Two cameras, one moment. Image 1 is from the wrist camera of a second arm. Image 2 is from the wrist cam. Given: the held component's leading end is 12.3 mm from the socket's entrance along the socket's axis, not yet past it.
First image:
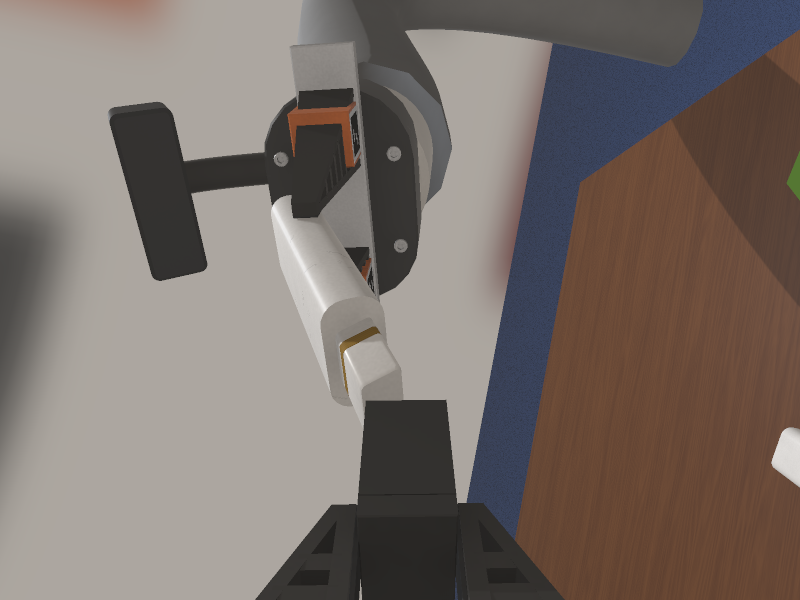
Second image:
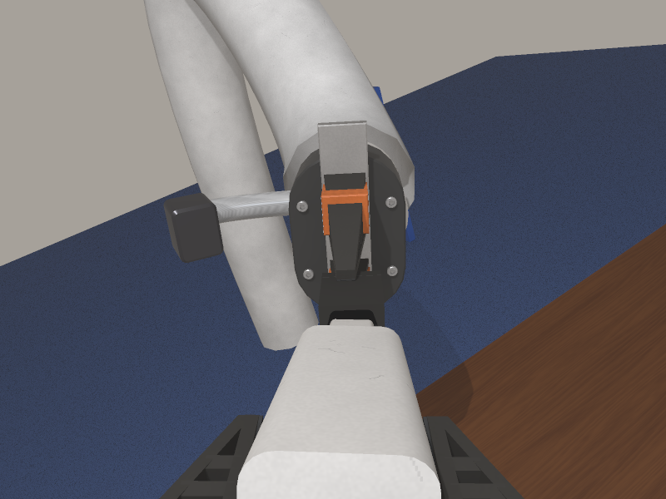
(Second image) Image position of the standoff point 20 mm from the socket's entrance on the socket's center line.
(351, 358)
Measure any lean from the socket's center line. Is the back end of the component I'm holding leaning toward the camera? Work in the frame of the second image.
Yes.
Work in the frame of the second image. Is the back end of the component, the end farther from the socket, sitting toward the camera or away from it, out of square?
Toward the camera
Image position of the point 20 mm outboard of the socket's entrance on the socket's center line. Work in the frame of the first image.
(405, 383)
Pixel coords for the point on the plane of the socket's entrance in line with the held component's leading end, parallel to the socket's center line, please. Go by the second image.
(351, 311)
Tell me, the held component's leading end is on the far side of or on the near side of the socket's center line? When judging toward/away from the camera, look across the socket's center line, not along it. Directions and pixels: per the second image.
Near side
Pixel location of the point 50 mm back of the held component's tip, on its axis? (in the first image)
(326, 294)
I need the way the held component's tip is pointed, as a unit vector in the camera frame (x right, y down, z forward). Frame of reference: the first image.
[0.32, 0.46, -0.83]
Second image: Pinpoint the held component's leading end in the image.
(351, 332)
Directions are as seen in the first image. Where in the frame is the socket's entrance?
(406, 450)
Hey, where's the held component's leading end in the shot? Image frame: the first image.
(384, 407)
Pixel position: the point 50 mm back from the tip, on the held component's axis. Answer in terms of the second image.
(346, 391)
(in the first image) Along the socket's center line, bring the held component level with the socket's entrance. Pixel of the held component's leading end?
(382, 451)
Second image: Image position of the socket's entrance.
(352, 322)
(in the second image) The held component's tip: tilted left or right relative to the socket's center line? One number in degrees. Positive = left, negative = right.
-1
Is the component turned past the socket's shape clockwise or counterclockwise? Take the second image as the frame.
clockwise
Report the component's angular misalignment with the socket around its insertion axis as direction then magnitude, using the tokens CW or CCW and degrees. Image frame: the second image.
CW 3
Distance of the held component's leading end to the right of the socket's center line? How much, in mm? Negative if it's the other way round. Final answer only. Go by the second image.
-0.1
